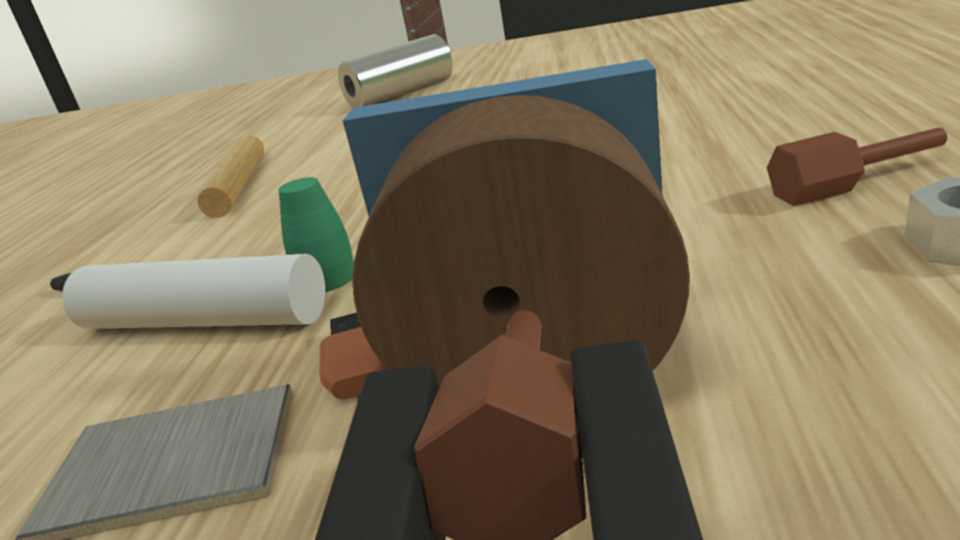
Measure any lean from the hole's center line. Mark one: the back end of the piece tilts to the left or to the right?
left
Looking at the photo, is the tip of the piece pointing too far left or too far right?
It's pointing too far right.
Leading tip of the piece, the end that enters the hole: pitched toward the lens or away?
Away
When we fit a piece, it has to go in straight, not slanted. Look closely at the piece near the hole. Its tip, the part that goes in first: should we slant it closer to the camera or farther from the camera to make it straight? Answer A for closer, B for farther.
A
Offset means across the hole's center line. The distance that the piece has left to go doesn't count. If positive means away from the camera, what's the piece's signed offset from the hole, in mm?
+2 mm
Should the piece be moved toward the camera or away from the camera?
toward the camera
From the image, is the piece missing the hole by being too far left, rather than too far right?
No
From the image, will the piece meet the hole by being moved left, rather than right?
Yes
